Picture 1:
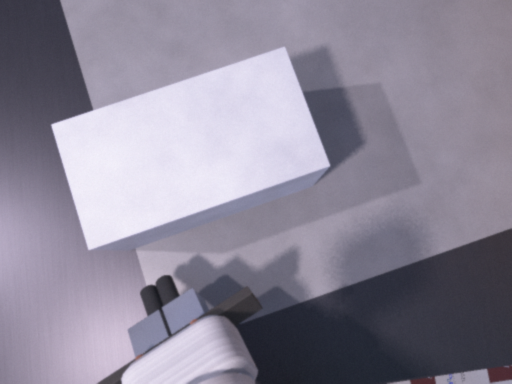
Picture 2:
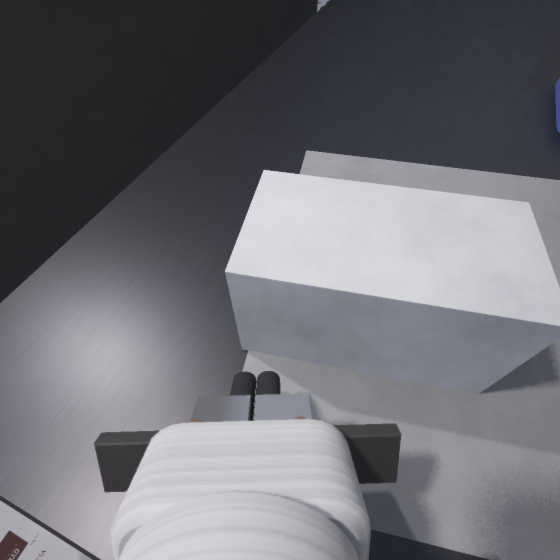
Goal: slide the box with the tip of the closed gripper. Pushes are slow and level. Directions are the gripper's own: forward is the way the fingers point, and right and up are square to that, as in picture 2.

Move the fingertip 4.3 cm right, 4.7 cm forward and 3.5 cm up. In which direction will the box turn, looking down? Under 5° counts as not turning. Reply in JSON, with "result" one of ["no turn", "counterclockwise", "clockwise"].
{"result": "clockwise"}

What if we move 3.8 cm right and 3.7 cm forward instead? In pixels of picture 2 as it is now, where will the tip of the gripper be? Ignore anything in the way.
(323, 341)
